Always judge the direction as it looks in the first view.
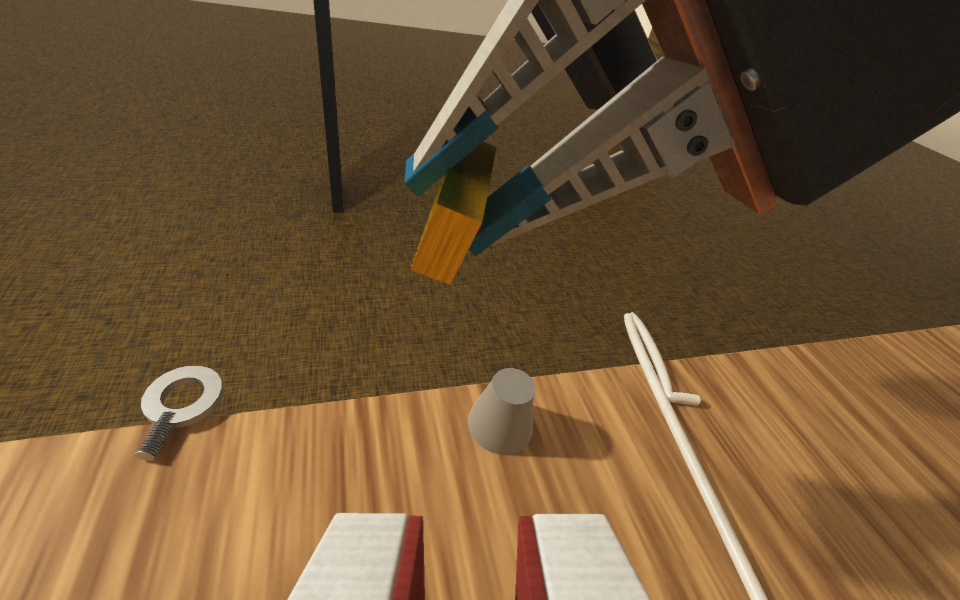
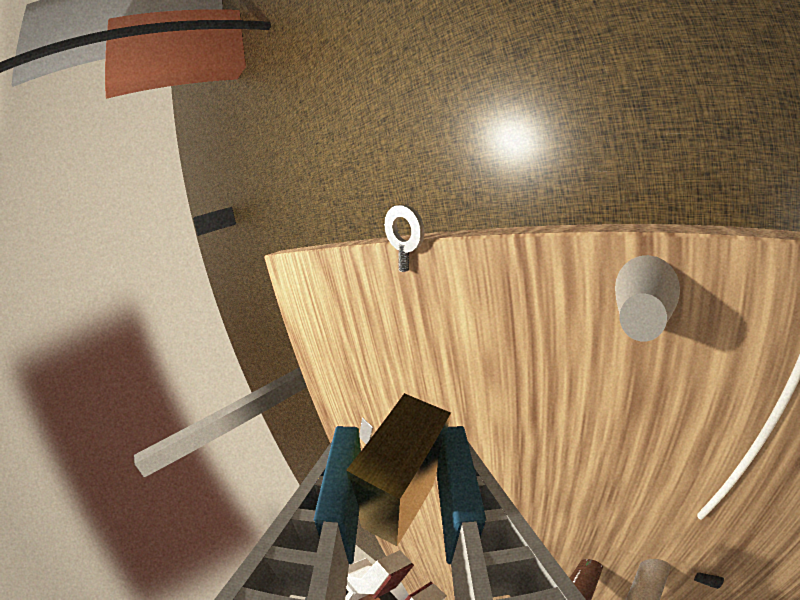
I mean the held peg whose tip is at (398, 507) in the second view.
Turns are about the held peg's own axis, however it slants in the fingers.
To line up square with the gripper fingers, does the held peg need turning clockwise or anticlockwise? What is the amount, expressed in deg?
clockwise, 29 degrees
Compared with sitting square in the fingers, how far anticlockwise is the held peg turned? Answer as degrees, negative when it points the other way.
29
